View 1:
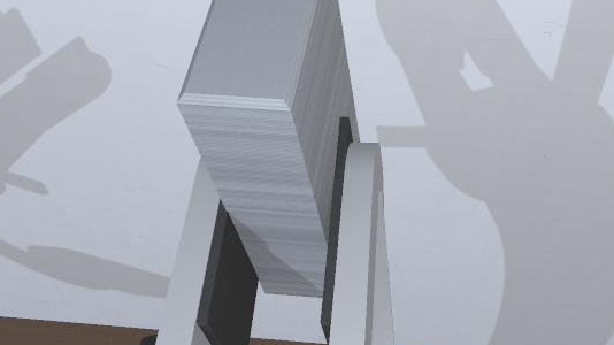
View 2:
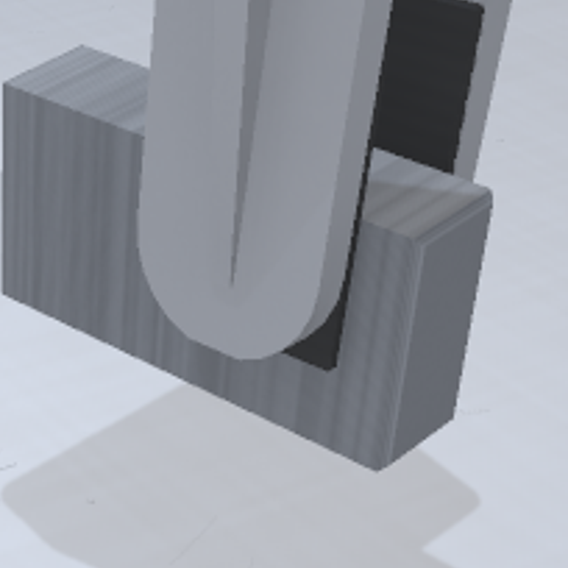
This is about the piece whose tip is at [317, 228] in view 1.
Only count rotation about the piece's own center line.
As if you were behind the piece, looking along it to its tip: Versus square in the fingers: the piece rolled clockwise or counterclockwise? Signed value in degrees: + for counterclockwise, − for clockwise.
-5
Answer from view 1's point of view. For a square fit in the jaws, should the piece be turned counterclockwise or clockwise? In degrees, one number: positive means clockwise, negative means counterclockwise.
-5
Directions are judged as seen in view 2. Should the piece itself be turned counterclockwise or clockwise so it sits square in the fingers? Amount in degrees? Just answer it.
clockwise, 5°
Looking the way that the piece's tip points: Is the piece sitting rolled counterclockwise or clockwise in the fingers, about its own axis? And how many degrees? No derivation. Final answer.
clockwise, 5°
